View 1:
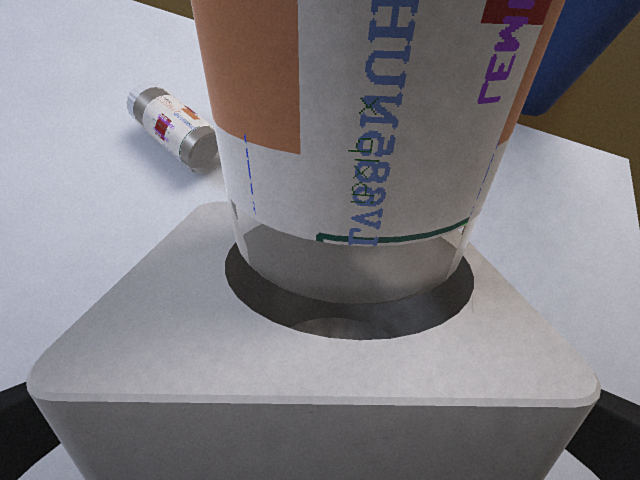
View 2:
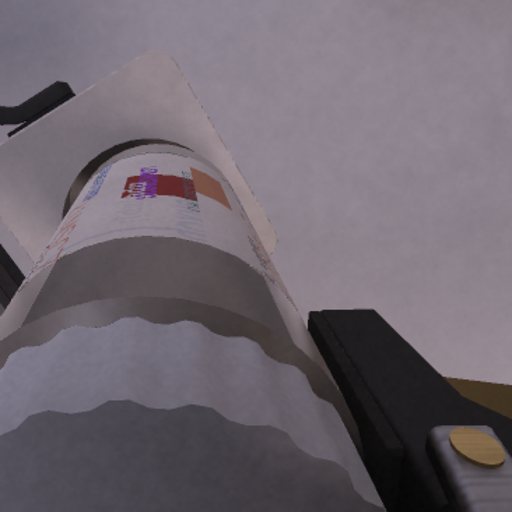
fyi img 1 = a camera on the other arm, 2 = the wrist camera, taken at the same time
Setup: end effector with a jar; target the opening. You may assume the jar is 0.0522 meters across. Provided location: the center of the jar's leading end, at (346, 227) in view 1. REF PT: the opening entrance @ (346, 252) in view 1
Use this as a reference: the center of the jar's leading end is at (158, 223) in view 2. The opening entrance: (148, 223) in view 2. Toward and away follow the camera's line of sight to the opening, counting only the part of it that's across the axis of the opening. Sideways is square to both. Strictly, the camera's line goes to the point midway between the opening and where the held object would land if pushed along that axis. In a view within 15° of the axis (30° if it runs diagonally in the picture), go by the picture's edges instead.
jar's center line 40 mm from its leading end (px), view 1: (364, 24)
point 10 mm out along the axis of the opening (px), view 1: (348, 213)
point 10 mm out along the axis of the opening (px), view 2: (152, 231)
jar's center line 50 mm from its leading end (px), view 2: (154, 302)
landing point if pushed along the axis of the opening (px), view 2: (156, 219)
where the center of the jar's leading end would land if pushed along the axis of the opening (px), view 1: (345, 246)
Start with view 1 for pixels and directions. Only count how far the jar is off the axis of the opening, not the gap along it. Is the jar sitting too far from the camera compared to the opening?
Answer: Yes
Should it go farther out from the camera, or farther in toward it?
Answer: Farther in toward the camera, 3 mm.
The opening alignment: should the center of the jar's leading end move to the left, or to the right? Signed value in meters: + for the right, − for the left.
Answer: 0.000
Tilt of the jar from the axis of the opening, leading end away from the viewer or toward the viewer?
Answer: away
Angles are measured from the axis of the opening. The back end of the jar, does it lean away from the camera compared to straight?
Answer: No
